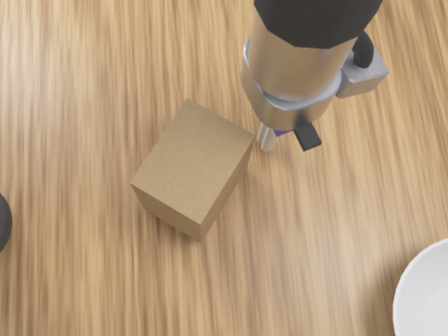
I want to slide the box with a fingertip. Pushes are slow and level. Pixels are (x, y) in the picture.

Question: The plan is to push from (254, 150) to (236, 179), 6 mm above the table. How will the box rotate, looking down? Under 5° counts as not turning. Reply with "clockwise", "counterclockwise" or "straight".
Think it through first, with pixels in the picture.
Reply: In the picture, it goes mostly down.
The center of mass is at (194, 175). Projected to the push's height, it's at (195, 187).
The push's line passes right of the center of mass.
Pushing down, right of the center of mass, turns it clockwise.
Answer: clockwise
